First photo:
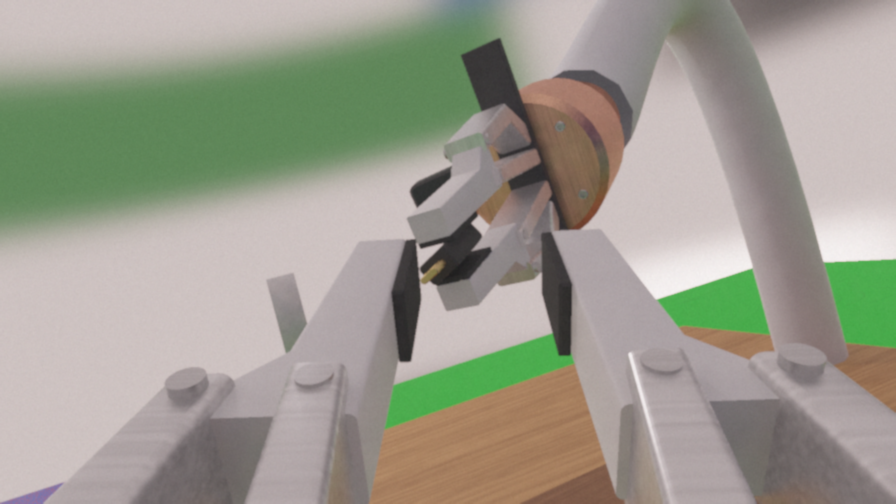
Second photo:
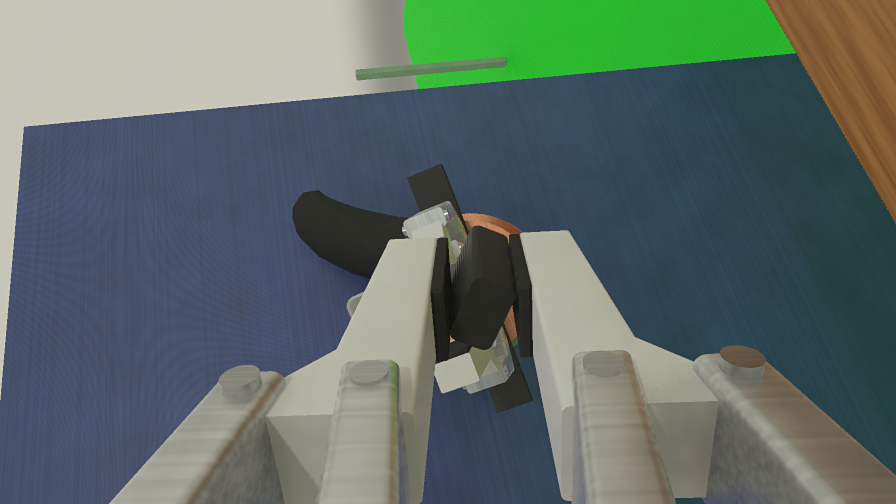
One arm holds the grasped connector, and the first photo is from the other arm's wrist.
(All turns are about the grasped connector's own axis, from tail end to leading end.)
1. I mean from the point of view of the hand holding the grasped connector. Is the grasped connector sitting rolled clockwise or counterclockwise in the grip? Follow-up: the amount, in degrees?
25° clockwise
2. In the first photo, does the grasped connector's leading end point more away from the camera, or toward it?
toward
